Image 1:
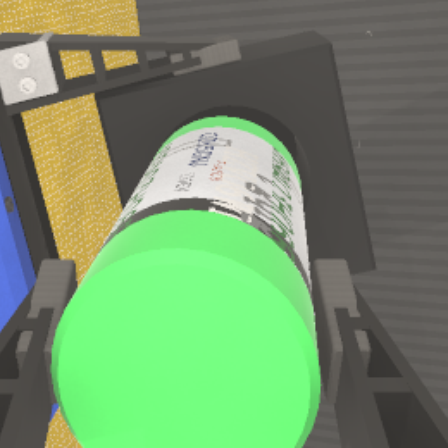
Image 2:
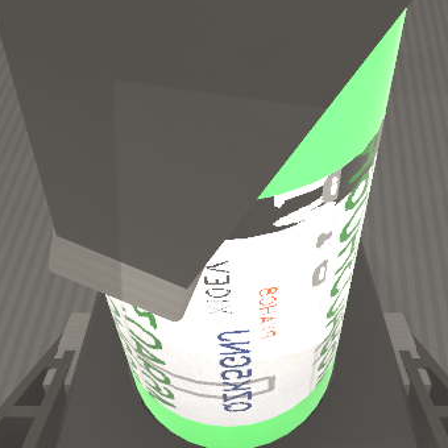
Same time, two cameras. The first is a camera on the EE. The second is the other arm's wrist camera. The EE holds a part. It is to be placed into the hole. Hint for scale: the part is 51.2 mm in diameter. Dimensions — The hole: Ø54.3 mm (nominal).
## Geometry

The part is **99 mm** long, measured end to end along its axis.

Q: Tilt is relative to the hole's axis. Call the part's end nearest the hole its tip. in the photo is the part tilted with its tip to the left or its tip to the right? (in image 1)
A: right
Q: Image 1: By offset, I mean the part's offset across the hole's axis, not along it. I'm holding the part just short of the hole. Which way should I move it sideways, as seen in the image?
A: Right.
